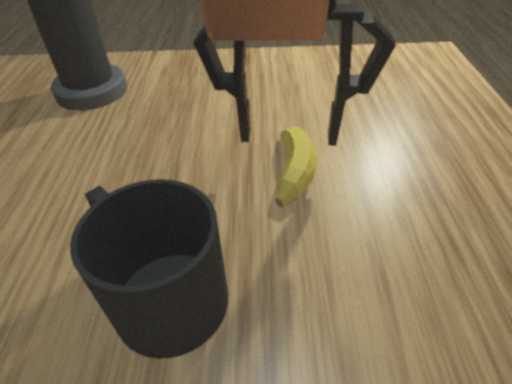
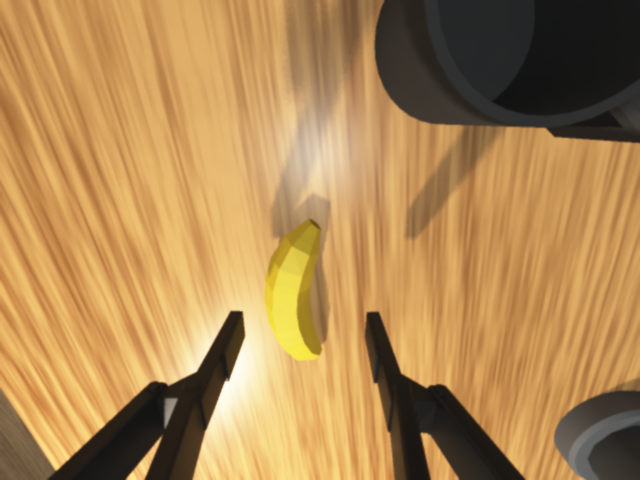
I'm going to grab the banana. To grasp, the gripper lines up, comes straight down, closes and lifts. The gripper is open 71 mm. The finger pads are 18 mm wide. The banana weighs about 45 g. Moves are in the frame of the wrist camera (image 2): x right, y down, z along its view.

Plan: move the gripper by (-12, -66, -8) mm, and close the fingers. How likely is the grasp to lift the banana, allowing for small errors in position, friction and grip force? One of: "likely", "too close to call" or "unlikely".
unlikely

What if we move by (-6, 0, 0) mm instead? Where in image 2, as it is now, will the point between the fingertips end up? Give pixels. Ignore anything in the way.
(295, 323)

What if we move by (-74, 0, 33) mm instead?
(201, 310)

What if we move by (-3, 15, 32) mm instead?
(302, 332)

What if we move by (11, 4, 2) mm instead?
(323, 329)

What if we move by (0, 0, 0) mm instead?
(304, 323)

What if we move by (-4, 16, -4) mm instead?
(298, 354)
